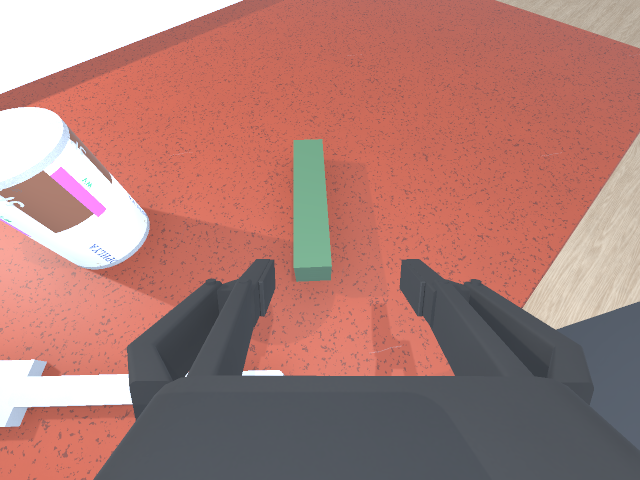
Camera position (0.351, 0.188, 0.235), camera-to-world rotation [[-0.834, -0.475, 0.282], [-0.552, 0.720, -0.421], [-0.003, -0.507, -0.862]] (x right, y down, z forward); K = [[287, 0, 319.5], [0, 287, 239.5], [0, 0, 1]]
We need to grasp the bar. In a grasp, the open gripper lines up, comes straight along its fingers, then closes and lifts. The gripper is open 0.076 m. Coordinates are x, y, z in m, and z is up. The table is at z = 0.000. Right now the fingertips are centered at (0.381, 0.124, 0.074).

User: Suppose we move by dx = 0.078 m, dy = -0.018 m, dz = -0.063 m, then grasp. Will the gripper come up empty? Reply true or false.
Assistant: true

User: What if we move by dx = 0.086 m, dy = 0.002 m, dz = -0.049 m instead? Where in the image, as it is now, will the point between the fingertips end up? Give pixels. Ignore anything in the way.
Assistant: (245, 247)

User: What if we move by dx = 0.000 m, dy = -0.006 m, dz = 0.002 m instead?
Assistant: (343, 264)

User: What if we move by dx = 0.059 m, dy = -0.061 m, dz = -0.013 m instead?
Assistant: (313, 183)

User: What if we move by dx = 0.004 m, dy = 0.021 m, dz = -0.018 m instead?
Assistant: (313, 306)

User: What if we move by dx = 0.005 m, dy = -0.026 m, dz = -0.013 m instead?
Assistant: (350, 248)

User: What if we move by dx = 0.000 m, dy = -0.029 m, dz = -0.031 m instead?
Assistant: (356, 260)

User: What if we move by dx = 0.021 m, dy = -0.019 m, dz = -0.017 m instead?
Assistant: (326, 247)

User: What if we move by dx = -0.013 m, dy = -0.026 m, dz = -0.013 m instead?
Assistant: (374, 261)
